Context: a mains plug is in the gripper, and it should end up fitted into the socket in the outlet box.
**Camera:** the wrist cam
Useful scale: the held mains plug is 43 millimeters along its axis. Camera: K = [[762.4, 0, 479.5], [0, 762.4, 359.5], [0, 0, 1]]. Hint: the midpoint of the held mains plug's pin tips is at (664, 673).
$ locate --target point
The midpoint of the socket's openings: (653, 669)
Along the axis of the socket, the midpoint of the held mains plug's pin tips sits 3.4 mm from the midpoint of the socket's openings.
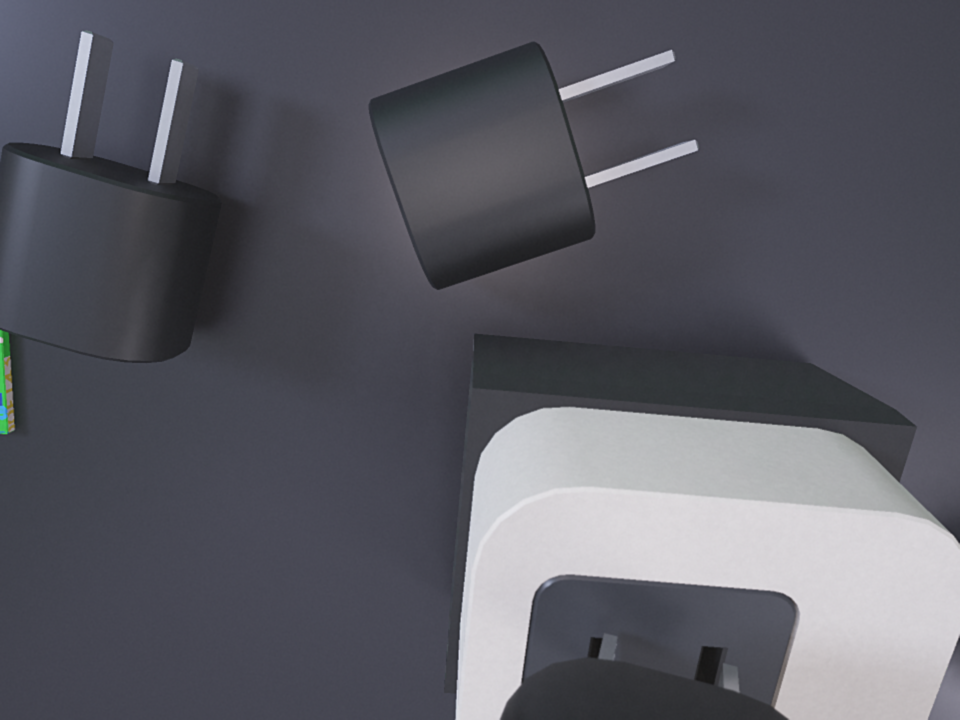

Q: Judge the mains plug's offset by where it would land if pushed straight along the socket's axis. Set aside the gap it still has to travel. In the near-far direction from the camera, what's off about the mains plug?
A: It's too near the camera.
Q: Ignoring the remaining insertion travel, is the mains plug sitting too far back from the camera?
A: No.
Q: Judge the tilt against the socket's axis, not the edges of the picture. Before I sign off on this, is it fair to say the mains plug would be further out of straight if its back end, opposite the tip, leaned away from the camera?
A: No
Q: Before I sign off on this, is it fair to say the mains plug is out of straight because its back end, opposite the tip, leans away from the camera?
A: No
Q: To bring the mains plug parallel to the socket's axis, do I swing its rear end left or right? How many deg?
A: 12° right
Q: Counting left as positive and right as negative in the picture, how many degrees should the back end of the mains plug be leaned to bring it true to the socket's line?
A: -12°
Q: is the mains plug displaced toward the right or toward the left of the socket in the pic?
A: toward the right
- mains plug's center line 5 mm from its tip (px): (662, 700)
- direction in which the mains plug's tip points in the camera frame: [0.28, -0.19, 0.94]
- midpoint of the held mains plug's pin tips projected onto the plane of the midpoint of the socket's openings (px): (658, 651)
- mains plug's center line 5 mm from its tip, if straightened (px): (675, 708)
